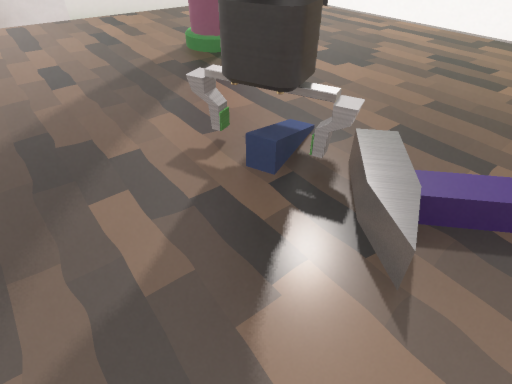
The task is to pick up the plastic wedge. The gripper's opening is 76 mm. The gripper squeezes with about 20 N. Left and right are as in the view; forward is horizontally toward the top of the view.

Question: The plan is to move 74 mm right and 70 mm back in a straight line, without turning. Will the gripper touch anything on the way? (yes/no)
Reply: yes
